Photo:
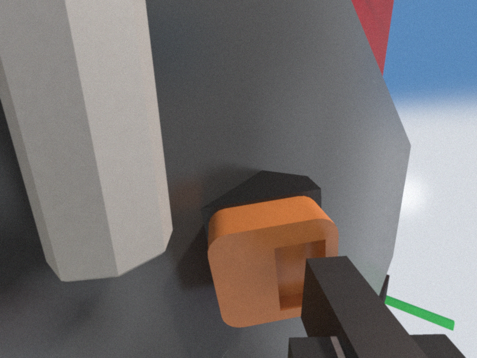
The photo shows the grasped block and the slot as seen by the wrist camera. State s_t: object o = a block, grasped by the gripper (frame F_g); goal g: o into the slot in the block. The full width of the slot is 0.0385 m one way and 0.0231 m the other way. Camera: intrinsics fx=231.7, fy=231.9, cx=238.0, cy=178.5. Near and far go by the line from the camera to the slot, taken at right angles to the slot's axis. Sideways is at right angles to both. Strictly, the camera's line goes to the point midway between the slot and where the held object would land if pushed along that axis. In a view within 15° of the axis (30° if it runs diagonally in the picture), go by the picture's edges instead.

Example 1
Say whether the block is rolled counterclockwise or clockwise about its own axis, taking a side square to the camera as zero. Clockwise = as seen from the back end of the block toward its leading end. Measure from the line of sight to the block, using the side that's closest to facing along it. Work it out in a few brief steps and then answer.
Across its leading end, its midline runs from [304, 287] to [338, 285]
Square to the camera, that would run from [305, 293] to [337, 279]
So it's rolled about 27° clockwise
=> clockwise
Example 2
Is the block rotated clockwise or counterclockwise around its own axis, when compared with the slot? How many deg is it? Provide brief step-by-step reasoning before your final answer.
Across its leading end, its midline runs from [304, 287] to [338, 285]
Matched to the slot, that would run from [304, 289] to [338, 283]
So it's rolled about 7° clockwise
=> clockwise, 7 deg
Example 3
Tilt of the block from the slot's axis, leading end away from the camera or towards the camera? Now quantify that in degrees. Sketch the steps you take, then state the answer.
If it were straight, the block would be seen about 51° from end-on
It's seen about 49° from end-on
Its back end leans 51 - 49 = 2° towards the camera, so its leading end points away from the camera
=> away, 2 deg
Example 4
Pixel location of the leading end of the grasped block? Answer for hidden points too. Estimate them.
[321, 286]
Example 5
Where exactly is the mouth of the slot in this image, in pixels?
[301, 277]
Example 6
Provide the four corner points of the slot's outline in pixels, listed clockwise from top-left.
[274, 248], [325, 239], [325, 302], [280, 311]
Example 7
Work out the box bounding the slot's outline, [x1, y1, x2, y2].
[274, 239, 325, 311]
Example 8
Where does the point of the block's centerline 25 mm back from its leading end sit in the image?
[352, 343]
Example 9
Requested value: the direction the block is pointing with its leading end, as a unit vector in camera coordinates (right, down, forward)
[-0.08, -0.33, 0.94]
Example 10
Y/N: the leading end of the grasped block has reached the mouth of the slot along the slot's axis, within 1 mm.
no
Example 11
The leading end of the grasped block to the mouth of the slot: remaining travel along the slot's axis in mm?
7.6 mm
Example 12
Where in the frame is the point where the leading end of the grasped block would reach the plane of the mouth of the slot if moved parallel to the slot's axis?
[314, 273]
